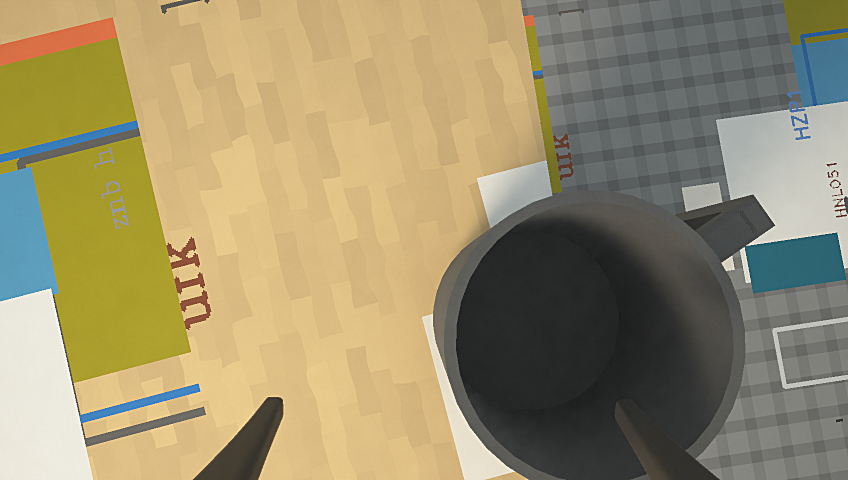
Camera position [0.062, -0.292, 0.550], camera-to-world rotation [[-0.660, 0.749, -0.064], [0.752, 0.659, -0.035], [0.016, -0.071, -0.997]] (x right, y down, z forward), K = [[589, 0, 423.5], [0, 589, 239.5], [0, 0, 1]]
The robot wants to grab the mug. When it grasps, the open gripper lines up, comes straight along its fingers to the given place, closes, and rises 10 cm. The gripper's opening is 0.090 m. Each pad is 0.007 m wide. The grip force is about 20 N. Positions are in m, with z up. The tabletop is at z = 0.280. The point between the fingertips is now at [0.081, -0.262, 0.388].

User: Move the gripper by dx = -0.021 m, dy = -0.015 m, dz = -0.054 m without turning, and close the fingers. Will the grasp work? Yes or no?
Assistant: Yes

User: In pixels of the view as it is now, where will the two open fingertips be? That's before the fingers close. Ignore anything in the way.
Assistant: [324, 301] and [570, 304]

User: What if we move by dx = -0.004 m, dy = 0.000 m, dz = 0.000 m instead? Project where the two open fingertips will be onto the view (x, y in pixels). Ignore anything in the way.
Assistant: [293, 395] and [624, 397]
